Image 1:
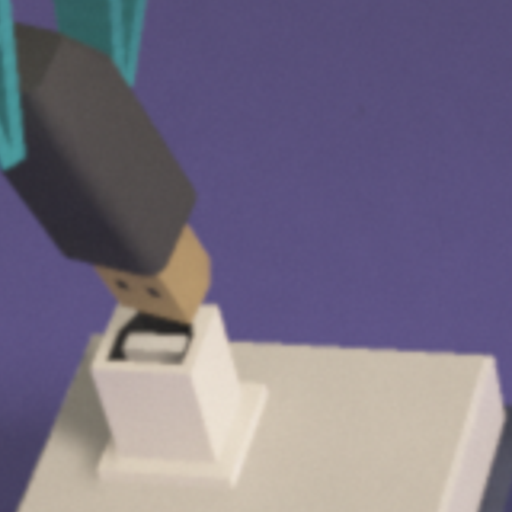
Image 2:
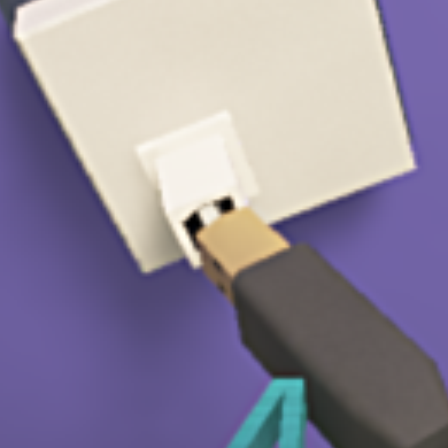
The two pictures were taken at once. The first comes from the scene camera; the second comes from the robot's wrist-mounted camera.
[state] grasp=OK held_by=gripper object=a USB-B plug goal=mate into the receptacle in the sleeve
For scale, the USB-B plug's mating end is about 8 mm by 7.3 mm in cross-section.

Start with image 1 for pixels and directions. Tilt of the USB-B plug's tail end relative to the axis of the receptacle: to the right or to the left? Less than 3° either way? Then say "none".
left
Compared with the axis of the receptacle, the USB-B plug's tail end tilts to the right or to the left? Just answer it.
left
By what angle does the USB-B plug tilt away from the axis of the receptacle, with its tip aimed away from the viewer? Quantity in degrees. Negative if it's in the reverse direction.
+16
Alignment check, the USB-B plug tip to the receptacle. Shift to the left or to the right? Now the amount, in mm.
left, 3.2 mm
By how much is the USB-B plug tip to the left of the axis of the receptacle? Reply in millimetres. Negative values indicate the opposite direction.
-3.2
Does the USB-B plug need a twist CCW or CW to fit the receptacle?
It needs a 12° twist CCW.
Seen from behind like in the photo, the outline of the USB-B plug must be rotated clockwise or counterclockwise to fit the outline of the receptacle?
counterclockwise
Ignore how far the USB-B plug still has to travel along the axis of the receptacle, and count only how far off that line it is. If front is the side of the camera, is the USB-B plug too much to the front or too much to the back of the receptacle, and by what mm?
Too much to the front, 3.2 mm.
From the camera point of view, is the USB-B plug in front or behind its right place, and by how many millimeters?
In front, 3.2 mm
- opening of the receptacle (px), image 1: [154, 337]
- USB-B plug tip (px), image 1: [171, 284]
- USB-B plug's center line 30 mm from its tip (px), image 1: [60, 123]
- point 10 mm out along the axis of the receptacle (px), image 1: [131, 264]
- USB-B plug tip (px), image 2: [224, 241]
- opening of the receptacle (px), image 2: [214, 227]
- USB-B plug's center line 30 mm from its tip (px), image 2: [364, 387]
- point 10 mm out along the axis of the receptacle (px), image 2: [227, 275]
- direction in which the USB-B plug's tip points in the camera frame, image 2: [-0.59, -0.55, 0.59]
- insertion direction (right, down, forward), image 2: [-0.30, -0.67, 0.68]
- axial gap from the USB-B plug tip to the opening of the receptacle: 8.7 mm
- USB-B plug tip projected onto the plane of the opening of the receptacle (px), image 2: [212, 200]
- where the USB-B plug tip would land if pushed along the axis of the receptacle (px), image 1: [190, 348]
